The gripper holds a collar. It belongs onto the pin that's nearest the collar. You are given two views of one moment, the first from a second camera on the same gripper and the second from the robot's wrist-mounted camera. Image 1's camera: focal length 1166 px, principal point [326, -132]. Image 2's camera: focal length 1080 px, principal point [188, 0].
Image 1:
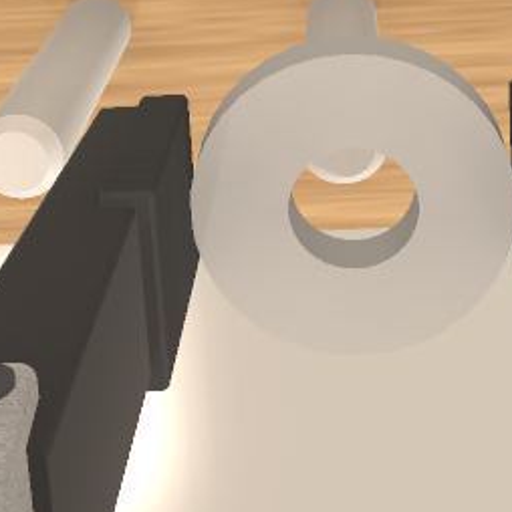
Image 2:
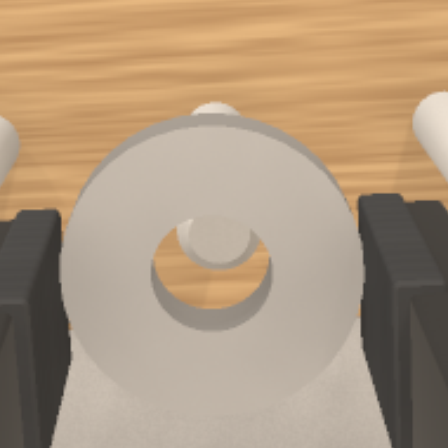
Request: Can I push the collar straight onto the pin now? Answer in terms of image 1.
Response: Yes. It's lined up and straight, so push it straight on.
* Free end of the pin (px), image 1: [343, 147]
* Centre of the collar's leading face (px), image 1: [353, 182]
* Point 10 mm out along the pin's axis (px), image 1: [343, 180]
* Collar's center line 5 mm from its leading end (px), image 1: [353, 200]
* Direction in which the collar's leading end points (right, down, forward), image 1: [0.01, -0.20, 0.98]
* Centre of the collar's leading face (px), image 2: [211, 254]
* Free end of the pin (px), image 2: [219, 234]
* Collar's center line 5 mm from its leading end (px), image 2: [211, 267]
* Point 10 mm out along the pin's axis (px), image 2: [220, 259]
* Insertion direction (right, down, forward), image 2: [0.01, -0.15, 0.99]
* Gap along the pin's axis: 9.4 mm
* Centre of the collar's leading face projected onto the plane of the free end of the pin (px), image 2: [210, 230]
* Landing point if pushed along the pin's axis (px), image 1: [352, 151]
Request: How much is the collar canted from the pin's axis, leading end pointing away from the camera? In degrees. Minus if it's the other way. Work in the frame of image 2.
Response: 0
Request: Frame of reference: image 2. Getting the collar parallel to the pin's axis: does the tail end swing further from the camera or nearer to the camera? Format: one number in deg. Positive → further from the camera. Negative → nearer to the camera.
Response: 0
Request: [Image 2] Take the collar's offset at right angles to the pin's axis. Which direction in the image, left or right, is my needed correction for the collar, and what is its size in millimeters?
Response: Right, 1.3 mm
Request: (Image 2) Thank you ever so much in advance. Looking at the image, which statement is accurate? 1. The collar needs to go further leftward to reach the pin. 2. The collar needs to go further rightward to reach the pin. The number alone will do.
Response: 2
